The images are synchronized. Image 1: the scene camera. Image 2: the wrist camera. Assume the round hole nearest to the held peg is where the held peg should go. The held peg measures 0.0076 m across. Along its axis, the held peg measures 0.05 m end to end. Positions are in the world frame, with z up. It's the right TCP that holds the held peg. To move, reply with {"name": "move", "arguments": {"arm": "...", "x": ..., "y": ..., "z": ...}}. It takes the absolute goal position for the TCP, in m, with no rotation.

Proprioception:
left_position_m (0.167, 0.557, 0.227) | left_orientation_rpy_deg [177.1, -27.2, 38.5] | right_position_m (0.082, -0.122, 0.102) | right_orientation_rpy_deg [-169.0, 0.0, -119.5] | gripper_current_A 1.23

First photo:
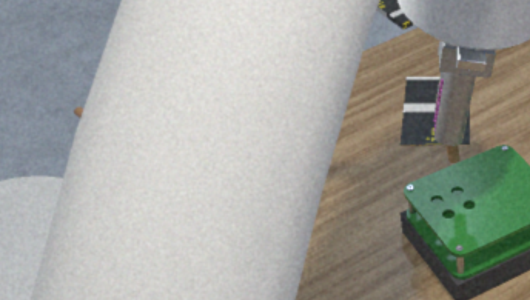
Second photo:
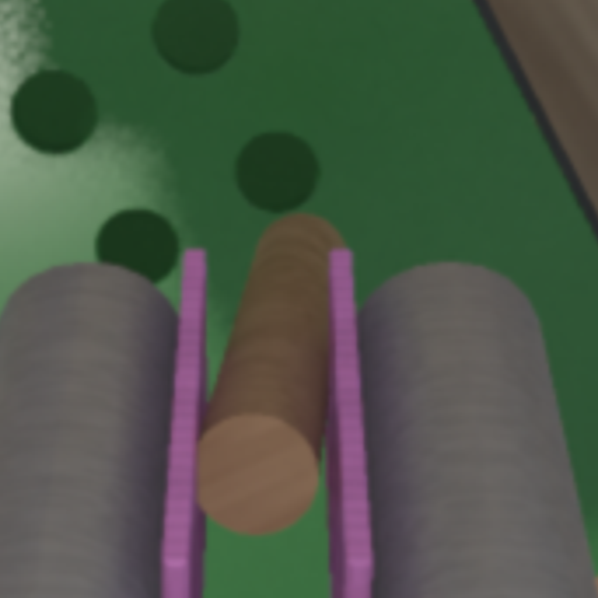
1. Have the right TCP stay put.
{"name": "move", "arguments": {"arm": "right", "x": 0.082, "y": -0.122, "z": 0.102}}
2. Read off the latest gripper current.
1.23 A
